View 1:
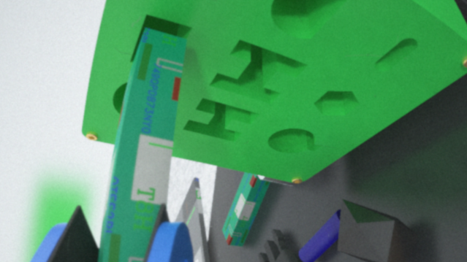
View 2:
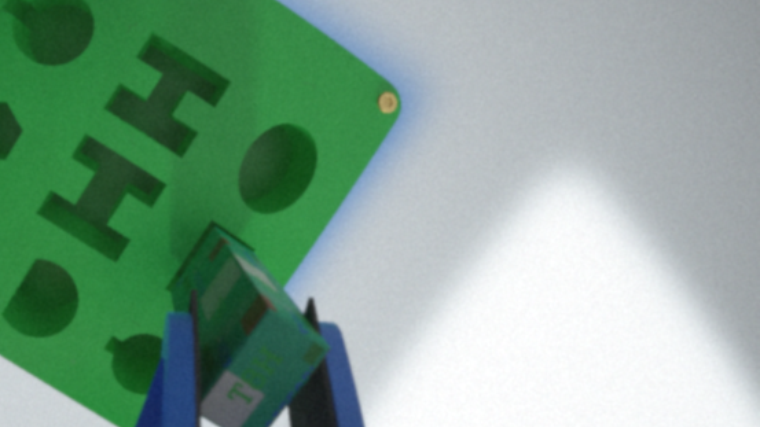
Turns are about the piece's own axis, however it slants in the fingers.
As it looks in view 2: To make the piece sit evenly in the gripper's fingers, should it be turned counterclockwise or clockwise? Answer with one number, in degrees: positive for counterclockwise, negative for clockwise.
30

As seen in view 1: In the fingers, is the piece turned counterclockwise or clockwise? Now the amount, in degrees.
Clockwise, 30°

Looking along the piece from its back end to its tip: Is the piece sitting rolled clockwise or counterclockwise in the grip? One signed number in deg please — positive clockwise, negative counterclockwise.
30
